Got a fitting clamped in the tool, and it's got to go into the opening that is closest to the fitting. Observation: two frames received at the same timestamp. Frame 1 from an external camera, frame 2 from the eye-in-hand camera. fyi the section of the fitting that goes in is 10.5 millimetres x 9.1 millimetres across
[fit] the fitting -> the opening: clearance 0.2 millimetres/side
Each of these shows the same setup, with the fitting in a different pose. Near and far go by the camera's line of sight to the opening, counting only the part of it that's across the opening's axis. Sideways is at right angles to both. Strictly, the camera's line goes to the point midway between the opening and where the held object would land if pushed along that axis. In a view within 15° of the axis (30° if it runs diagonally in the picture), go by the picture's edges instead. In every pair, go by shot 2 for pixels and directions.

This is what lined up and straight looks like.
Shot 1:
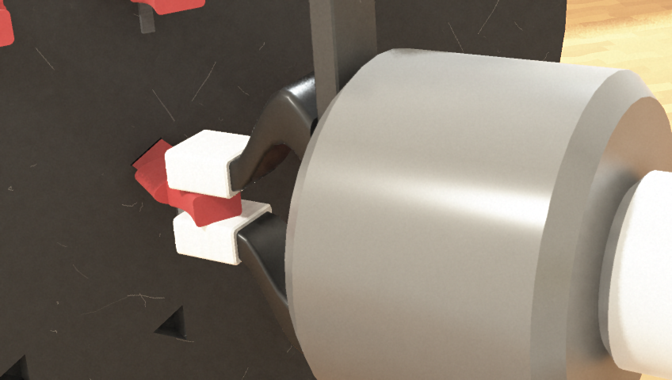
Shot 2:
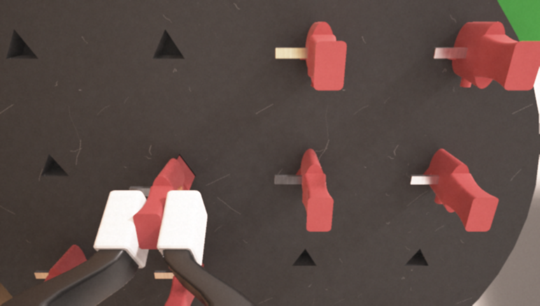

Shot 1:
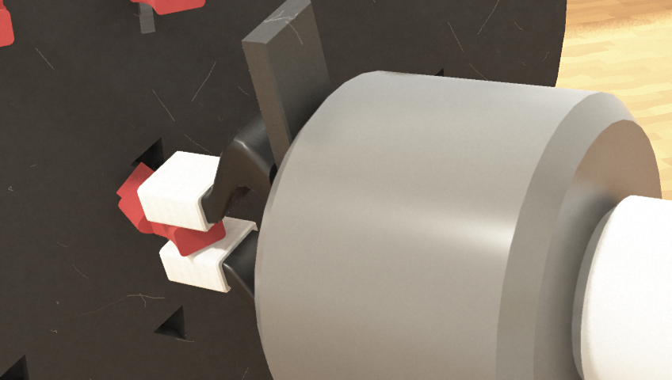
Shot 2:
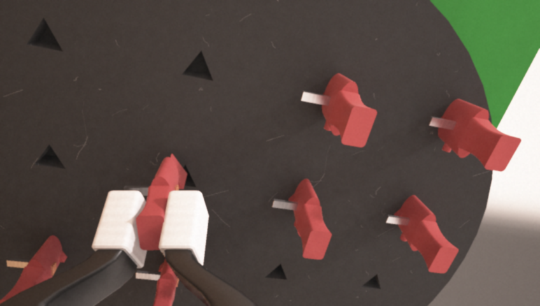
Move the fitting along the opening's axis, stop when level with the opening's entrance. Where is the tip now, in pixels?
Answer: (174, 163)

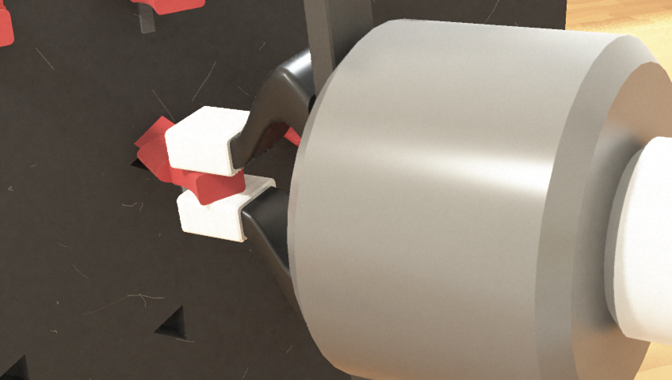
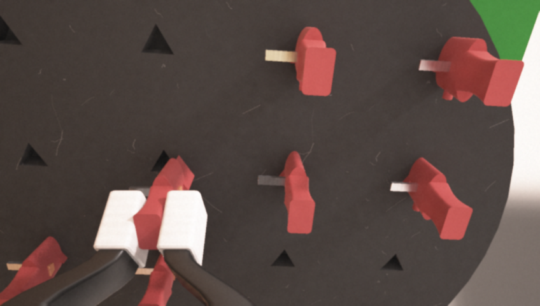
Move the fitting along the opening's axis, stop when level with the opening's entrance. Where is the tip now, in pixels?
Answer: (180, 168)

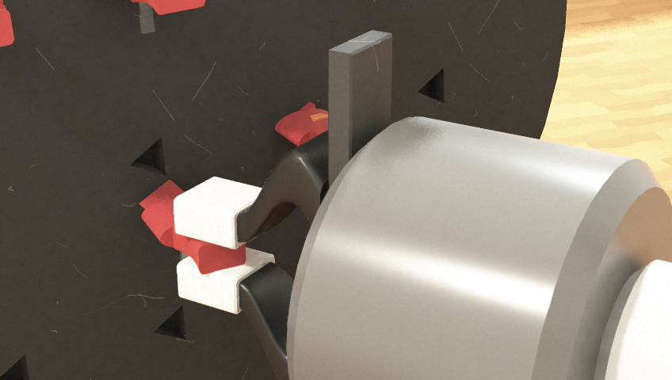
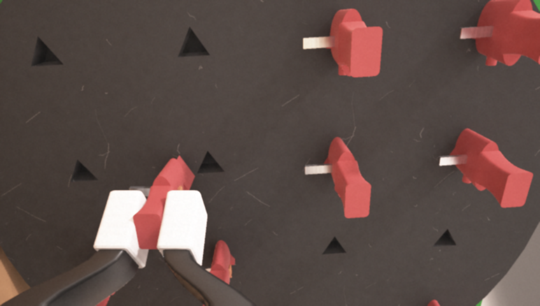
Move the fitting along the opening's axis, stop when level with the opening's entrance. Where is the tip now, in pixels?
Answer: (181, 167)

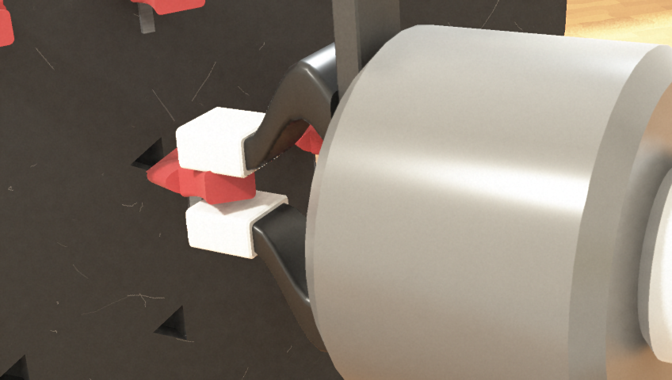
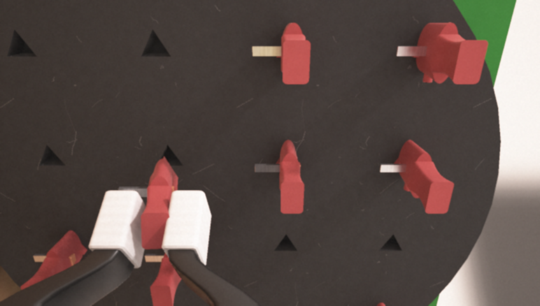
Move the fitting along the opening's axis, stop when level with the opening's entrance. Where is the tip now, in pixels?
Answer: (172, 156)

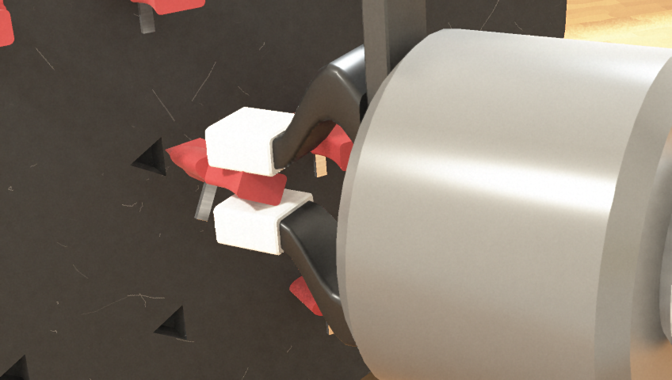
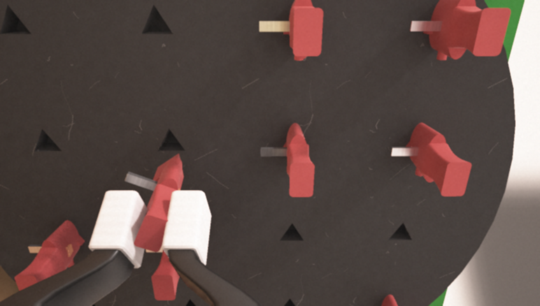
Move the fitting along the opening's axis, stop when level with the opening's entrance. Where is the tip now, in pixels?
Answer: (178, 156)
